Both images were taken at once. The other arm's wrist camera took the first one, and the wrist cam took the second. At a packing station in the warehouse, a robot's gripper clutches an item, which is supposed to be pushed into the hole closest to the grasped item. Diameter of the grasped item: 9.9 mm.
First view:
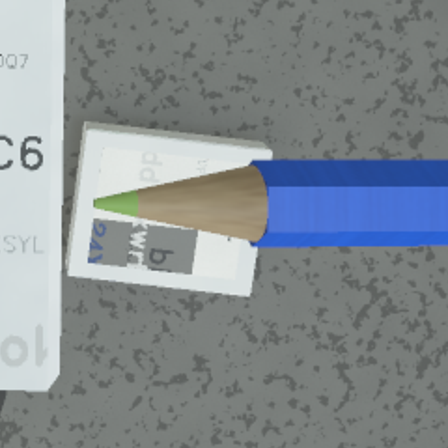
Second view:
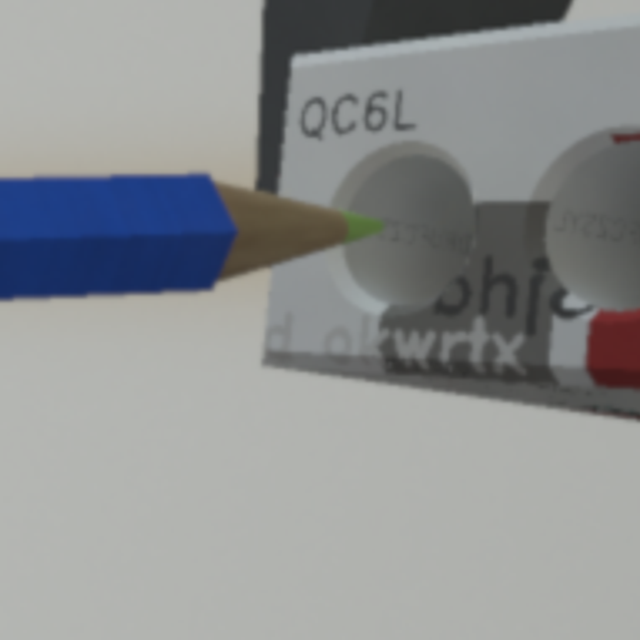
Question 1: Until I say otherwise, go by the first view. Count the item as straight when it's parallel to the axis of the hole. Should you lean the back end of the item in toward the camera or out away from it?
toward
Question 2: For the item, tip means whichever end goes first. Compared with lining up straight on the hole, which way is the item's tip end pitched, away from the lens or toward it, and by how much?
Toward the lens, 9°
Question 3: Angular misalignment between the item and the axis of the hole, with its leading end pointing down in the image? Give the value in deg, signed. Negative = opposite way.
1
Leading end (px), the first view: (94, 203)
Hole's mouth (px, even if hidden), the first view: (53, 224)
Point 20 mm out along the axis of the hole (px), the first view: (236, 228)
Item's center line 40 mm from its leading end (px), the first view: (429, 202)
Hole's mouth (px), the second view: (397, 228)
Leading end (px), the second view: (378, 226)
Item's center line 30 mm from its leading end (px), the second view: (54, 237)
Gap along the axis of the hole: 4.5 mm
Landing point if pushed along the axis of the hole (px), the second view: (423, 234)
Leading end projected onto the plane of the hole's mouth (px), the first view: (53, 202)
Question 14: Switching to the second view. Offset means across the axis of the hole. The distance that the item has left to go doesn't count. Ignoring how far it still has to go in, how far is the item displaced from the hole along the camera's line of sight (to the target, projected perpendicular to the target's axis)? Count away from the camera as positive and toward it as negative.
-2.4 mm
